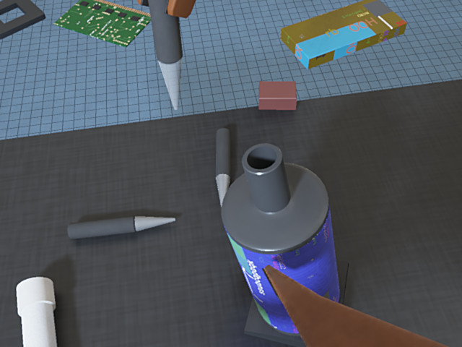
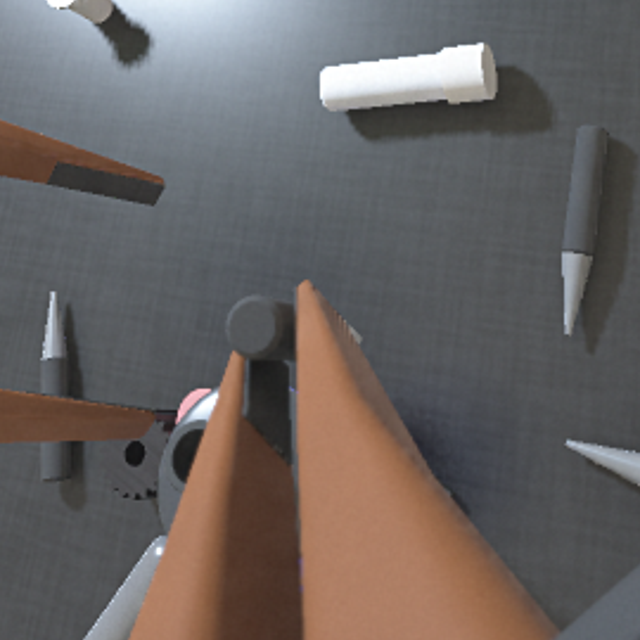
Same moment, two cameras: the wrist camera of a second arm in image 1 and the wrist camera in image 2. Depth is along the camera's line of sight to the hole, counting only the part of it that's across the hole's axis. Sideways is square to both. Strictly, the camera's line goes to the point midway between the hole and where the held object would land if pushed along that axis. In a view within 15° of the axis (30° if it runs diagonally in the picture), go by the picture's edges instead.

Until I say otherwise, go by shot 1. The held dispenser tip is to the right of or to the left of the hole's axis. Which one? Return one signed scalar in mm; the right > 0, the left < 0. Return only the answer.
-26.0
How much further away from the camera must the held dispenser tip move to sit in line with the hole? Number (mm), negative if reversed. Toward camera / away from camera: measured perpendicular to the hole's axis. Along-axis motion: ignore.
-36.6
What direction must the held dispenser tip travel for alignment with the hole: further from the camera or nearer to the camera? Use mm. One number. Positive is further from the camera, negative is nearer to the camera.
-36.6
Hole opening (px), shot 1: [261, 157]
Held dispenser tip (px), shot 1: [176, 108]
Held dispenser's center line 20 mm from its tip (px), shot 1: [171, 68]
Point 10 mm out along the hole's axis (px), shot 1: [257, 140]
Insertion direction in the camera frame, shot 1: [0.21, 0.63, 0.74]
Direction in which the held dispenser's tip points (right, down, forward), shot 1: [0.02, 0.70, 0.71]
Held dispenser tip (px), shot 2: [357, 338]
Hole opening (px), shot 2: [195, 456]
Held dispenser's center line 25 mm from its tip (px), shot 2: [324, 335]
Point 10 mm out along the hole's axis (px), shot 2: [177, 449]
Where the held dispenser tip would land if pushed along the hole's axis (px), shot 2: [365, 345]
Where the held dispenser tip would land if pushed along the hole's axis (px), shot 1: [180, 119]
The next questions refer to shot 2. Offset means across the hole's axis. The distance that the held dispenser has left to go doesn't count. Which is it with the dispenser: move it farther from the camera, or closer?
Move it farther from the camera, 23.2 mm.
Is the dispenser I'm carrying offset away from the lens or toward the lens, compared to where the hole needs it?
It's offset toward the lens.
